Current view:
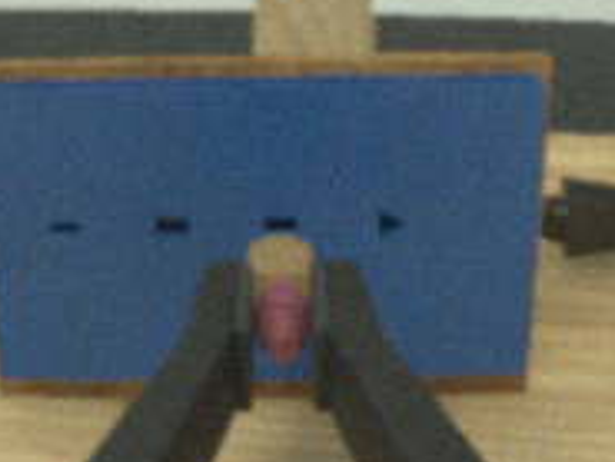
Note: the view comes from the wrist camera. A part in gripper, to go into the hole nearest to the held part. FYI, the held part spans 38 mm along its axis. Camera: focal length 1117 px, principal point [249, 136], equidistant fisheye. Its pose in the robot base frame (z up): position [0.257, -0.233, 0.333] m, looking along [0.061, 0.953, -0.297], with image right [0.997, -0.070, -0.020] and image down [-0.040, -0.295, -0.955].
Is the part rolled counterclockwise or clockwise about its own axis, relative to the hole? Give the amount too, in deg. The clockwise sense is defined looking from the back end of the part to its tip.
Can't tell exactly from this view: probably between 20.0° clockwise and 9.0° counterclockwise. A closer look or another angle would help.
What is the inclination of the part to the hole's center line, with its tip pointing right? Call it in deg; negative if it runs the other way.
-0.2
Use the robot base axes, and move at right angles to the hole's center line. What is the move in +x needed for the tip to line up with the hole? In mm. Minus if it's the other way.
0.1
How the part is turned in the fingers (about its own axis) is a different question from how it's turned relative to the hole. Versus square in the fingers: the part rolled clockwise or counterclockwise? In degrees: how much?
Hard to tell from this view: probably between 12.0° clockwise and 18.0° counterclockwise. A closer look or another angle would help.
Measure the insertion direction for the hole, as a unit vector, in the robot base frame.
[0.09, 1.00, 0.00]
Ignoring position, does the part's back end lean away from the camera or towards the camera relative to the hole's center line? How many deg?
towards, 0.1°
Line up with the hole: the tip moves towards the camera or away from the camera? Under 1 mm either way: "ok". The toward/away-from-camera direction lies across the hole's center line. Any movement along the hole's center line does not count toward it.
ok
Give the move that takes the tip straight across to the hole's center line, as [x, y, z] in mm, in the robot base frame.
[0.1, 0.0, 0.0]
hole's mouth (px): [280, 226]
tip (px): [279, 243]
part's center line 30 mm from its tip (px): [282, 322]
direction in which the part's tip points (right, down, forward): [0.02, -0.29, 0.96]
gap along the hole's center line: 7.5 mm
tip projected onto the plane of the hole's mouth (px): [279, 226]
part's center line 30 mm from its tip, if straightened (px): [281, 323]
